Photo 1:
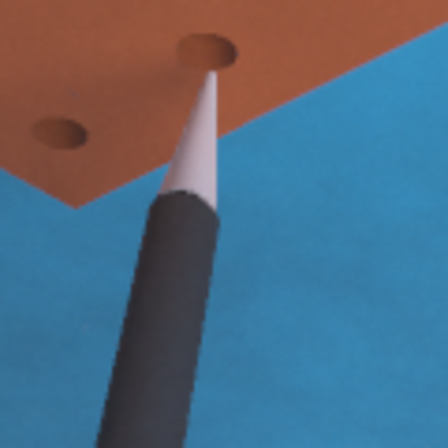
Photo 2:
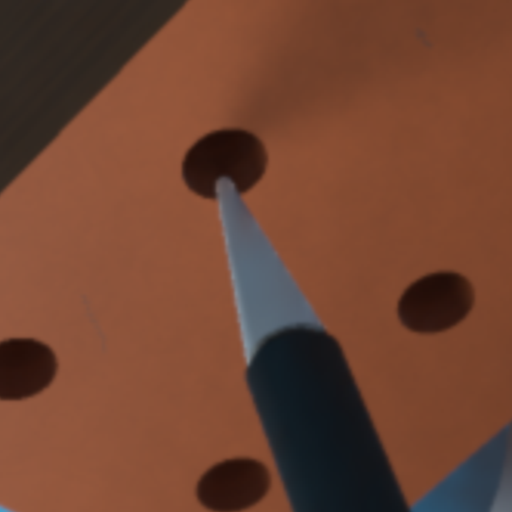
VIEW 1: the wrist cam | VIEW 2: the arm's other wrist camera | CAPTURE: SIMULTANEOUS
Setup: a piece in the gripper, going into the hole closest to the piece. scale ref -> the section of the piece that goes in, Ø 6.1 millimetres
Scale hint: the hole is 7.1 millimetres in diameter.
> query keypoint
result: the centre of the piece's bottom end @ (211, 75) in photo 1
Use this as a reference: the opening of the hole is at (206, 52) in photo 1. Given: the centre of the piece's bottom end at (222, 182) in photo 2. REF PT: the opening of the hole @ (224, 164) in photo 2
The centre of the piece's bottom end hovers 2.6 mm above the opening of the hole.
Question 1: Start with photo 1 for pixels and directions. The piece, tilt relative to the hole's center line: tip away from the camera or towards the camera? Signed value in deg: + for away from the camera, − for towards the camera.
9
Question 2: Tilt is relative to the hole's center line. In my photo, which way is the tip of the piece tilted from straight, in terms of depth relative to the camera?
Away from the camera
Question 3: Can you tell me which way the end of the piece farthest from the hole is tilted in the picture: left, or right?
Left
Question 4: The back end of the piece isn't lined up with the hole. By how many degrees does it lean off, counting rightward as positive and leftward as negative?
-5°
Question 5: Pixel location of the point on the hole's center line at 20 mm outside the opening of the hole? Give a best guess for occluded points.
(190, 237)
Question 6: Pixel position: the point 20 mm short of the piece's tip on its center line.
(178, 247)
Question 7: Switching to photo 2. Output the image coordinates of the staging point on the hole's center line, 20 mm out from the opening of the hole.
(287, 347)
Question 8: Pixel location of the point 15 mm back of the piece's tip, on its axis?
(284, 339)
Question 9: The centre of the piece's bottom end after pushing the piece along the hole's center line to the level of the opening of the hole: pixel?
(215, 162)
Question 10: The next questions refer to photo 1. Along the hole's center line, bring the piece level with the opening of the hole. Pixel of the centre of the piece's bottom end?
(213, 54)
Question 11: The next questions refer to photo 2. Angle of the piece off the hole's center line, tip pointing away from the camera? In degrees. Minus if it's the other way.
-10
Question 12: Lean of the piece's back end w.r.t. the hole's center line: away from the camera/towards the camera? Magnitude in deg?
10° away
